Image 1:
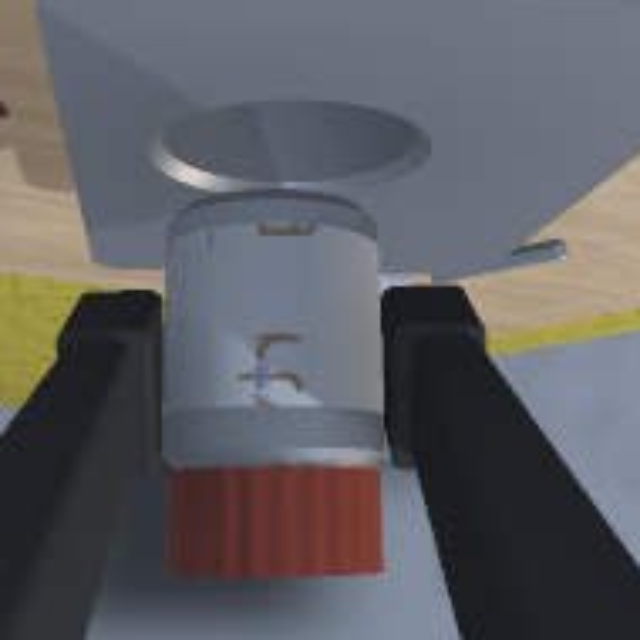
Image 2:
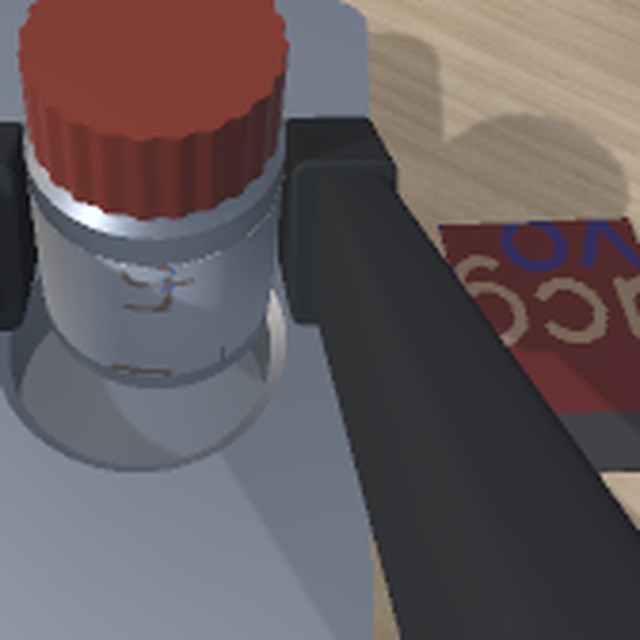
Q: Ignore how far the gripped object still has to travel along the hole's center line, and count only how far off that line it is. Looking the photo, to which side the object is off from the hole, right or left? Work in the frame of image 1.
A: Left

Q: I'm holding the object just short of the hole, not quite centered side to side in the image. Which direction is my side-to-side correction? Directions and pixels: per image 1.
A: Rightward.

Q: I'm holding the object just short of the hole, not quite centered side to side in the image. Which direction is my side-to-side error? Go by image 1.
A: Leftward.
